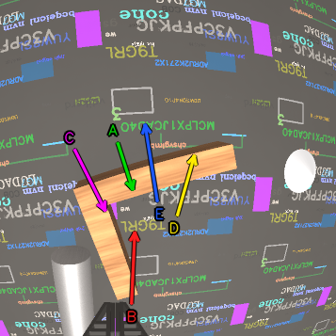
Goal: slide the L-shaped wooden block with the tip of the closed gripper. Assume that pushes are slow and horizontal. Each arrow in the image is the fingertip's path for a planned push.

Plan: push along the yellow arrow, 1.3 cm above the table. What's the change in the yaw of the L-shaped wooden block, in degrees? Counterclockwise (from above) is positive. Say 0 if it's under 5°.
11
